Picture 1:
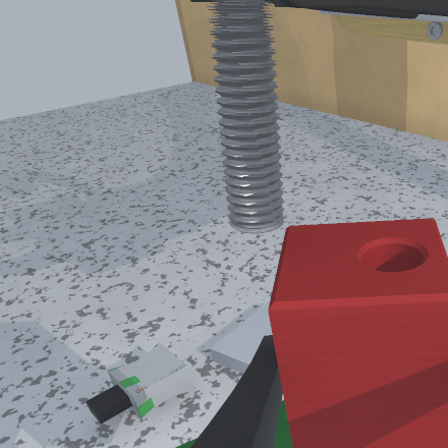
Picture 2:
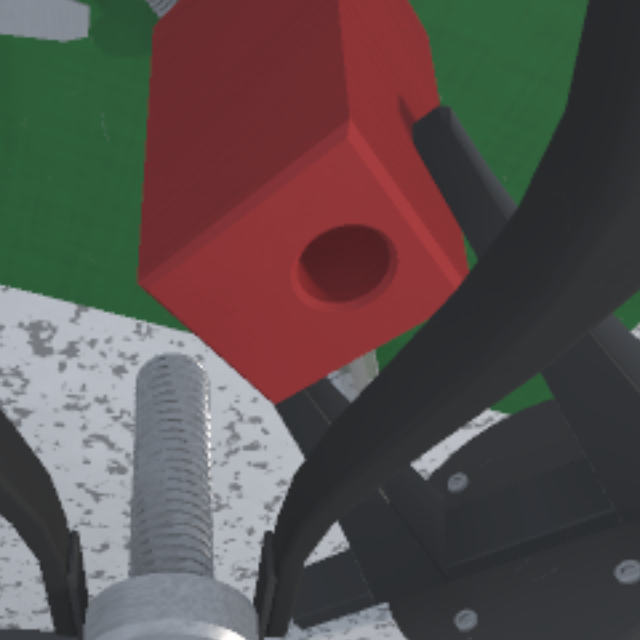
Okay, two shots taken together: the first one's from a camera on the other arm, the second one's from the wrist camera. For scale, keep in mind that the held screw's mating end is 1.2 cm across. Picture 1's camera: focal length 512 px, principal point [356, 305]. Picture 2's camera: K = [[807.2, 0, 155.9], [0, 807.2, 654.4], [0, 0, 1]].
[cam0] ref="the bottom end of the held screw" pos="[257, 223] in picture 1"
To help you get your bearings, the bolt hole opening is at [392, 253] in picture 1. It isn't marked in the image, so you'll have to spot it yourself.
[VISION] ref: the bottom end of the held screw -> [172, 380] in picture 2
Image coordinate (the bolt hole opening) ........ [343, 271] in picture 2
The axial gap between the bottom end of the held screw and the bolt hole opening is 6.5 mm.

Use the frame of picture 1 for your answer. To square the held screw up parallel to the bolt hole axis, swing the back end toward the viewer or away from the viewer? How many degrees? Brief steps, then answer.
If it were straight, the held screw would be seen about 66° from end-on
It's seen about 68° from end-on
Its back end leans 68 - 66 = 2° away from the viewer, so its tip points toward the viewer
So: toward, 2°

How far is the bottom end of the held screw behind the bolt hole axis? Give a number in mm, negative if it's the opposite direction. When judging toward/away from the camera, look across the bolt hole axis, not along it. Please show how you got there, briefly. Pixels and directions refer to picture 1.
Picture 1: tip at [257, 223], bolt hole at [392, 253]
Picture 2: tip at [172, 380], bolt hole at [343, 271]
Let g be the gap along the axis, d the offset away from picture 1's camera, and s the offset to the right in picture 1
s ≈ -28.5 mm
In picture 1 it looks 7.1 mm out along the axis: 0.87 g + 0.48 d + 0.07 s = 7.1
In picture 2 it looks 11.0 mm out along the axis: 0.66 g - 0.64 d - 0.4 s = 11.0
Solving: g = 6.4 mm, d = 7.3 mm
So: +7.3

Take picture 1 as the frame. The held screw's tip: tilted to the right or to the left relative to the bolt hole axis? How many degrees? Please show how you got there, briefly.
Tip at [257, 223]
30 mm back along its center line: [245, 72]
If it were straight, that would be at [230, 74]
The difference has a component of 13.8 px to the right
At about 5.45 px/mm, that's 13.8 / 5.45 = 2.5 mm
Its back end leans asin(2.5 / 30) = 5° that way, so its tip points to the left
So: left, 5°

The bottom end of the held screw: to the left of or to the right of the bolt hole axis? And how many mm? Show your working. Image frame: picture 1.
Tip at [257, 223], bolt hole at [392, 253]
Gap along the axis ≈ 6.5 mm
Pushed straight in, it lands at [261, 249]
Its miss has a component of 129.8 px to the left
Scale that way ≈ 4.56 px/mm
Offset = 129.8 / 4.56 = 28.5 mm
So: left, 28.5 mm

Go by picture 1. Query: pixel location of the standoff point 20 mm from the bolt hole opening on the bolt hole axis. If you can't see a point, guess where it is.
[391, 162]

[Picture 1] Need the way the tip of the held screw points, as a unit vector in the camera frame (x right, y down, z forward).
[-0.03, 0.85, 0.52]

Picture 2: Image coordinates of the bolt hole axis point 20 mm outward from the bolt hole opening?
[352, 376]

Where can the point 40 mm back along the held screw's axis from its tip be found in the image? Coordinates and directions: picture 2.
[171, 585]

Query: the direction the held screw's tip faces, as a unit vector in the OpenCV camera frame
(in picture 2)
[0.01, -0.87, 0.50]

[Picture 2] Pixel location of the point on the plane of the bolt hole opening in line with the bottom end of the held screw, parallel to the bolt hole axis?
[173, 350]

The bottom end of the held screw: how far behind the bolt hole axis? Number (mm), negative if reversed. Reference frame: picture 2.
+13.1
